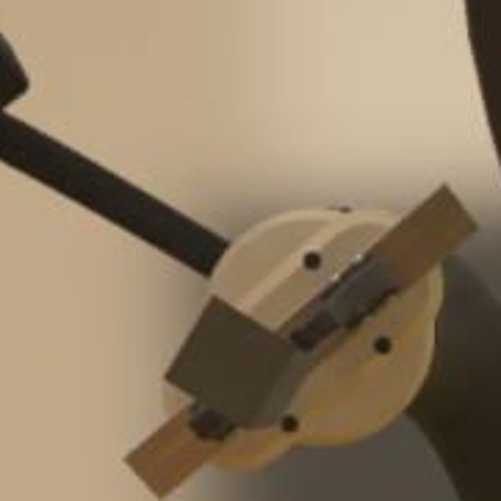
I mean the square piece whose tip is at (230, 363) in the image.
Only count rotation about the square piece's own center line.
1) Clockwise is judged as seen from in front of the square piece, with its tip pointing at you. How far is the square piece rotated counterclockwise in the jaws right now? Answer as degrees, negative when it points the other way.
18

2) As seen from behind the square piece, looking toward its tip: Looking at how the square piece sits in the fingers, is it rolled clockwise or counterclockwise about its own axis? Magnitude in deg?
clockwise, 18°
